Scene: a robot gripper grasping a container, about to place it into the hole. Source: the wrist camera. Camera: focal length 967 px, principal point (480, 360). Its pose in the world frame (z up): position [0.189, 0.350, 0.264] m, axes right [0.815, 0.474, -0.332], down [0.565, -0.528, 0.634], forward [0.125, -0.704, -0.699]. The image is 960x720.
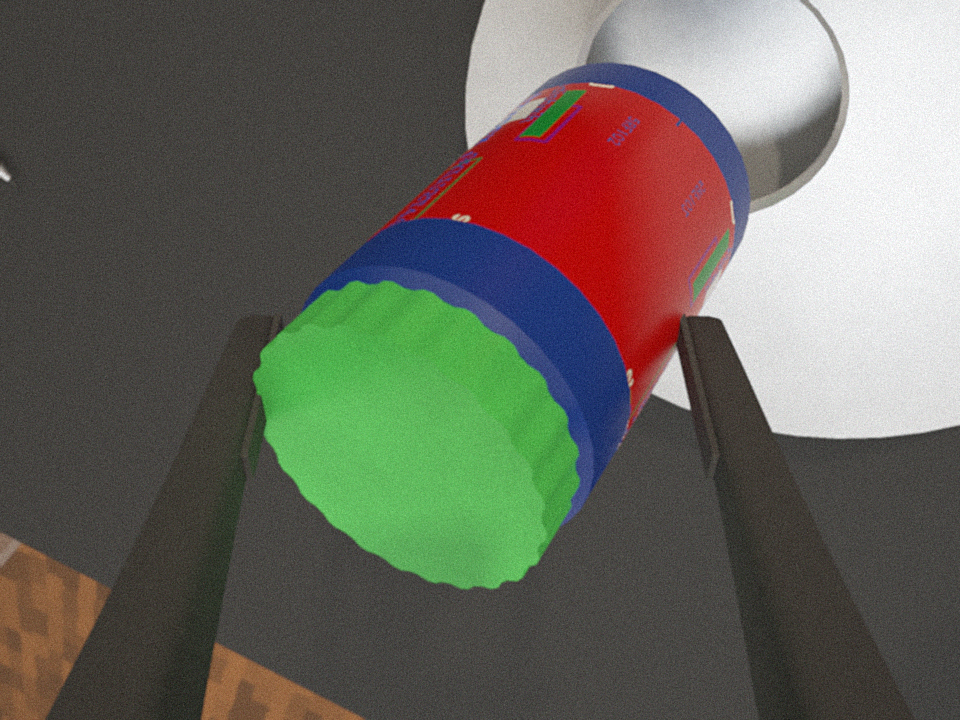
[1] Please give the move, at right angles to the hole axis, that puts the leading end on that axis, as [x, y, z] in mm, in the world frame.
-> [9.0, 4.9, 0.0]

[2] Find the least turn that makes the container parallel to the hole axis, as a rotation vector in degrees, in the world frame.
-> [-4, 8, 0]

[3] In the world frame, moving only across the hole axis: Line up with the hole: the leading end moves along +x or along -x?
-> +x

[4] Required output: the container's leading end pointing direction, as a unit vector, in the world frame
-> [0.15, 0.08, -0.99]

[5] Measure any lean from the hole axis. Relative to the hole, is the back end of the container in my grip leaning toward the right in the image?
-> No

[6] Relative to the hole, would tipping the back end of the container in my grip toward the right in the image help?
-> Yes
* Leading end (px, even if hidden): (625, 184)
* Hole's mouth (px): (704, 101)
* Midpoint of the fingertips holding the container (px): (480, 325)
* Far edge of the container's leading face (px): (592, 270)
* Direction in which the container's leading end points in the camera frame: [0.48, -0.58, 0.65]
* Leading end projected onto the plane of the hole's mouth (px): (665, 94)
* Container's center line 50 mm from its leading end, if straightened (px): (565, 316)
